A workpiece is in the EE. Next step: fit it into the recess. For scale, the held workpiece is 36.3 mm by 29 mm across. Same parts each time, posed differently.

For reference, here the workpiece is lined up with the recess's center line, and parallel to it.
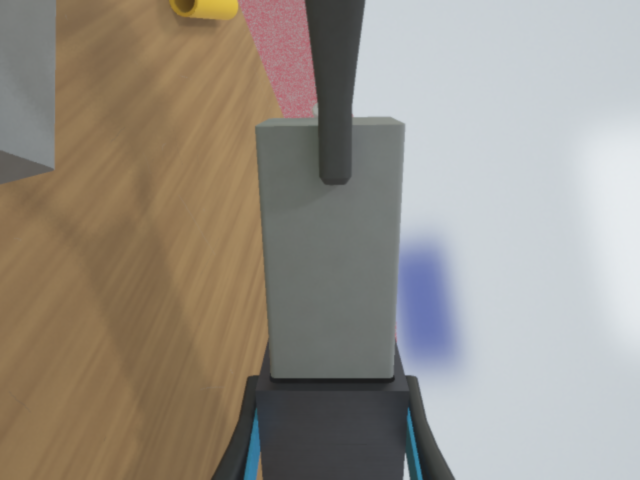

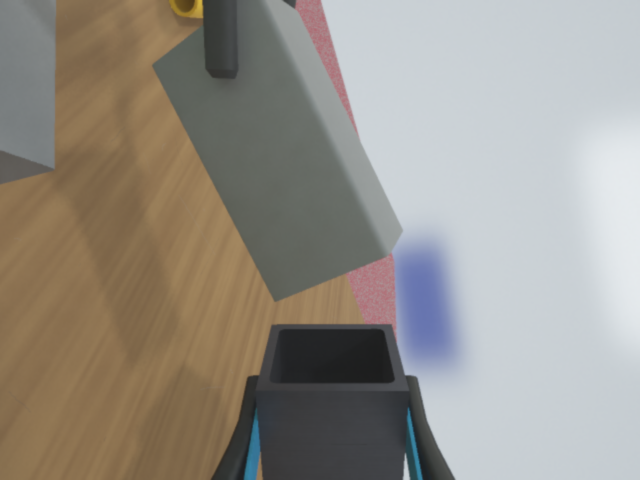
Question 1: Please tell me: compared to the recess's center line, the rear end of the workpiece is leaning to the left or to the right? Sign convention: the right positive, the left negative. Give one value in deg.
-26.1
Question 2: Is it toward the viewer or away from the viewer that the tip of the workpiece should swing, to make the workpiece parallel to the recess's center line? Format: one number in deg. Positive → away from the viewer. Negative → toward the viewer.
12.8
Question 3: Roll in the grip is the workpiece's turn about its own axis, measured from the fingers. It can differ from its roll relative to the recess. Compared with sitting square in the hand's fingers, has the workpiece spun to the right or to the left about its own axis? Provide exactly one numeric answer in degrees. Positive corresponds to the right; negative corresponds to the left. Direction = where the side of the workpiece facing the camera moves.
2.0
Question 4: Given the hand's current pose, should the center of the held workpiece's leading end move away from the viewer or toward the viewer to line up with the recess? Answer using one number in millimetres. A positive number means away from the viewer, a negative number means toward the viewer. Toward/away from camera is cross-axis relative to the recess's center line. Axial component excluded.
2.2
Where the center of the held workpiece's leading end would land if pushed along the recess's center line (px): [341, 357]
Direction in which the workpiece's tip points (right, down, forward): [0.45, 0.89, 0.09]

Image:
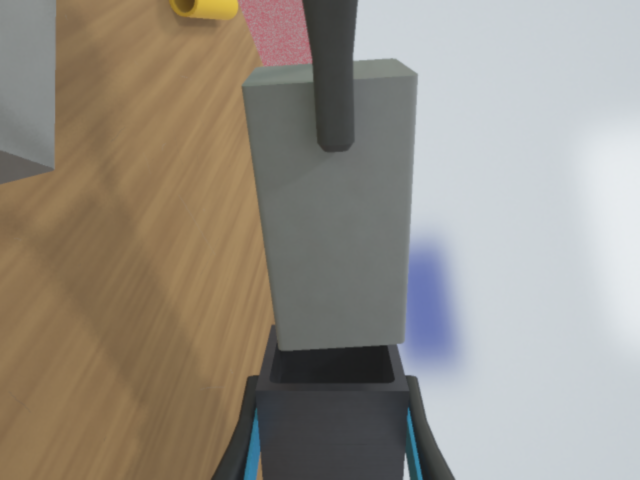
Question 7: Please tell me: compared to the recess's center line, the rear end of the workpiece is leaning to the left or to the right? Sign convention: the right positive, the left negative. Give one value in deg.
-2.2
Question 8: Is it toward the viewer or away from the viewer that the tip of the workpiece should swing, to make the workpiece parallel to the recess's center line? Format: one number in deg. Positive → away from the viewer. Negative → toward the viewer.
-9.8
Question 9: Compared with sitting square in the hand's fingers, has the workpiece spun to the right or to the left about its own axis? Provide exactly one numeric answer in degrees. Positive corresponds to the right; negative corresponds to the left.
1.9
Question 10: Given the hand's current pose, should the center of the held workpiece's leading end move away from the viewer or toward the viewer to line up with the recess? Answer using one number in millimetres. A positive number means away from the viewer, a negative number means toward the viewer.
0.7
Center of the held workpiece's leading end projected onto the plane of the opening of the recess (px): [338, 354]
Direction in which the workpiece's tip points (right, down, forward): [0.06, 0.87, 0.49]

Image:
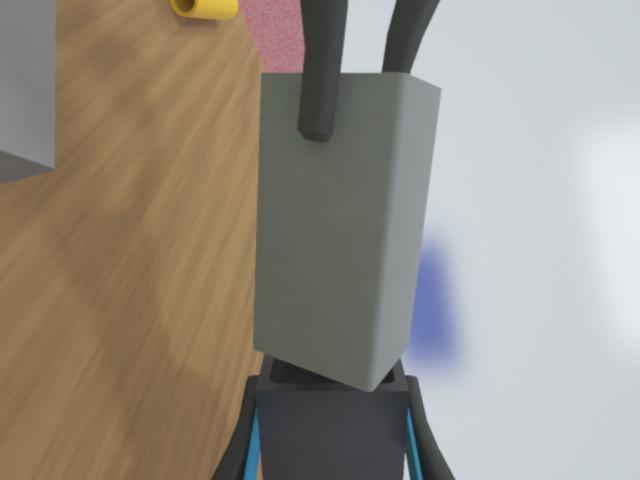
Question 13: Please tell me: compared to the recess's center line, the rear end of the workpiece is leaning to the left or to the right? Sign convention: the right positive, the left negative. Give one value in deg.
4.6
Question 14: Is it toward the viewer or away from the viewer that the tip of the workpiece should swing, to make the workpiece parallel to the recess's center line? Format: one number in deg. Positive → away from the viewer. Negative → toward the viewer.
5.1
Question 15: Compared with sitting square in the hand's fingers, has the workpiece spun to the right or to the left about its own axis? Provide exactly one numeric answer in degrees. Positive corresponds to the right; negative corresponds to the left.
4.2
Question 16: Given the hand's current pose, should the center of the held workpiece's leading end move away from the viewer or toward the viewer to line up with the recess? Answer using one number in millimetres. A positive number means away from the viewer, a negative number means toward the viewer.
14.0
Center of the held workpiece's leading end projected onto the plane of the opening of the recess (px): [332, 380]
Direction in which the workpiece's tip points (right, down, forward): [-0.07, 0.97, 0.25]

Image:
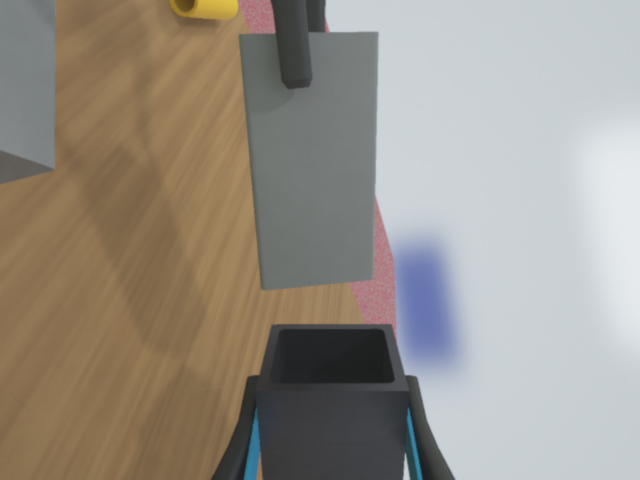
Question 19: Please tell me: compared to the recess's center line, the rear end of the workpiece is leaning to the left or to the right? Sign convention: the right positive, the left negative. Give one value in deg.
-0.7
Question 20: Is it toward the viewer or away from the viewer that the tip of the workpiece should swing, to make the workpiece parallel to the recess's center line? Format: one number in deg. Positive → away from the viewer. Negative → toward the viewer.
-2.0
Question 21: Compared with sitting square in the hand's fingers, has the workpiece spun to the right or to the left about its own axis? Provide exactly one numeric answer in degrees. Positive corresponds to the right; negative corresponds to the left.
16.7
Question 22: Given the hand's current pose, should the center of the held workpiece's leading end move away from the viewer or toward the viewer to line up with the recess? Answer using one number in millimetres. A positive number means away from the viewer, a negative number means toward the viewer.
-17.3
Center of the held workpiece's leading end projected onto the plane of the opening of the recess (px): [314, 325]
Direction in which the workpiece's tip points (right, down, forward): [0.03, 0.93, 0.37]

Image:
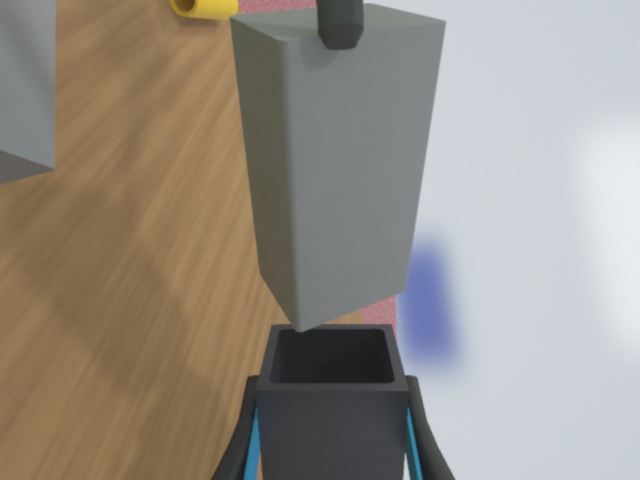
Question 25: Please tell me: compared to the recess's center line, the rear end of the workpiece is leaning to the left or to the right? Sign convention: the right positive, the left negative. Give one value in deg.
0.9
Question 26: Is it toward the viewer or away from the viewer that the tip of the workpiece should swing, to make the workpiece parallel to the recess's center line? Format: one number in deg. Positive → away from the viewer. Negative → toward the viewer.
-16.8
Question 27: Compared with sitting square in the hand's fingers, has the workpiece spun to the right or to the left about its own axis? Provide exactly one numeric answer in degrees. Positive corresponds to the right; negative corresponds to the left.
29.1
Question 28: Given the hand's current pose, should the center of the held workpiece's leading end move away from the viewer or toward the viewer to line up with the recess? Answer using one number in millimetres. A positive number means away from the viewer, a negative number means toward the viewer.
0.3
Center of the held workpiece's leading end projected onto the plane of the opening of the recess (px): [331, 353]
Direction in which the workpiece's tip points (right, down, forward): [0.01, 0.81, 0.59]
